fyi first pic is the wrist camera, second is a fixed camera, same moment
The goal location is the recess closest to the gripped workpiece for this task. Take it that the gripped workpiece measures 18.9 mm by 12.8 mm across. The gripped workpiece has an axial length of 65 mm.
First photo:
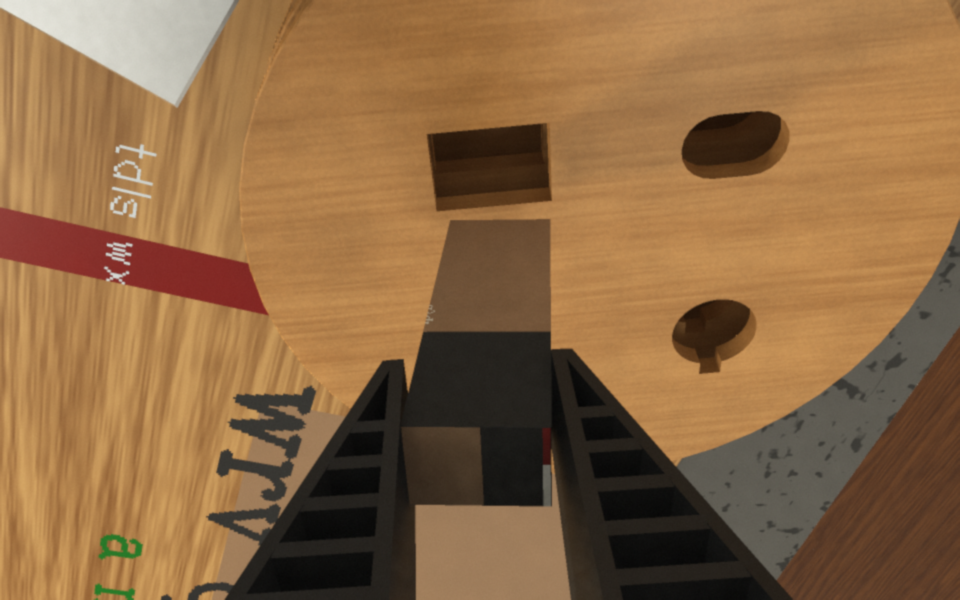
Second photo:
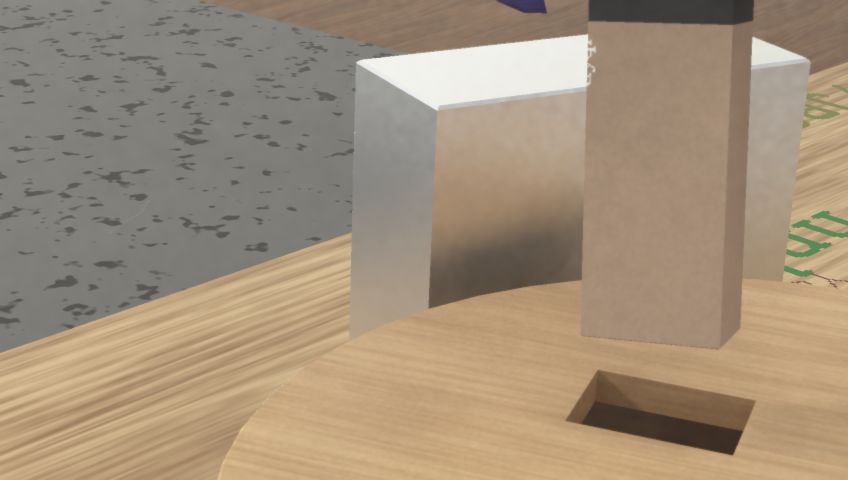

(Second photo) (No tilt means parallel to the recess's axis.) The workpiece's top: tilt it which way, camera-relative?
Toward the camera.
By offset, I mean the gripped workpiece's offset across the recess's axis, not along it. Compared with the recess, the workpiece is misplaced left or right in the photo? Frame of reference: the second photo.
Left
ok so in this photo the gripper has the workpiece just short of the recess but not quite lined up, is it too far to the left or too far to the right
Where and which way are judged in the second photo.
too far to the left
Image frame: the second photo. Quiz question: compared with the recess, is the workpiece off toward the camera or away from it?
Toward it
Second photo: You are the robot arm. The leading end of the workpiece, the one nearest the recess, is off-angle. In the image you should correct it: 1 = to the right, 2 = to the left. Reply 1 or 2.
2
